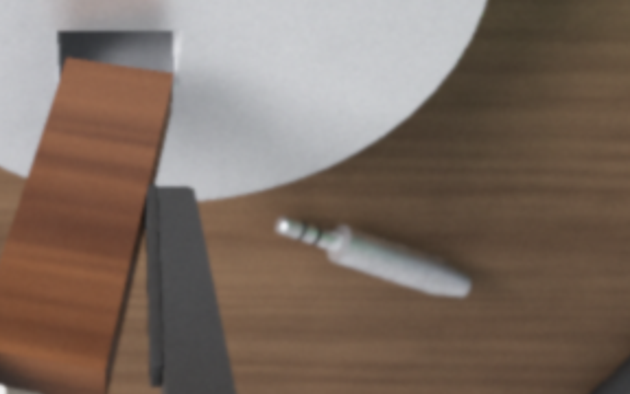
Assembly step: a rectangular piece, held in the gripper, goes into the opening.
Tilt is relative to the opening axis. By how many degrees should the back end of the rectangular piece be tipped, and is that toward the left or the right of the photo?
11°, toward the right.
